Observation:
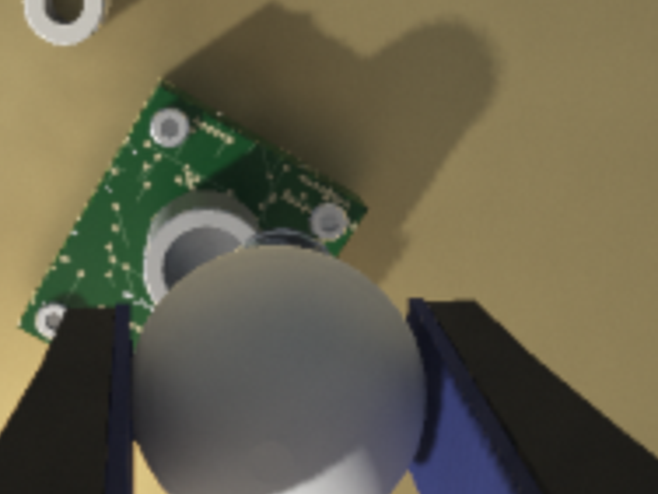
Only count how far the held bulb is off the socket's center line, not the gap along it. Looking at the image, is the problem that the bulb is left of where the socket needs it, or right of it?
It's right of it.
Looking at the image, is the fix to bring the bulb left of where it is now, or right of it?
The fix is to bring it left.
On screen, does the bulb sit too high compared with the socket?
Yes
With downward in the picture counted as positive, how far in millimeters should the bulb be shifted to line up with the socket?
+14 mm
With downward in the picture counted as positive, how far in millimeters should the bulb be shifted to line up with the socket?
+14 mm
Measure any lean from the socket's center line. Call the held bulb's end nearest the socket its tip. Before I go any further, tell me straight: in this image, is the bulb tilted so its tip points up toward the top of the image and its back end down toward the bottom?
Yes
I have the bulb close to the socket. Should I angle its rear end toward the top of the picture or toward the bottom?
Top
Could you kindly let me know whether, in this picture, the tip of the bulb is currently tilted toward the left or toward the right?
The tip is tilted toward the right.
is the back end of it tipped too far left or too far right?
left
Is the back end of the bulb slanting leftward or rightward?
It slants leftward.
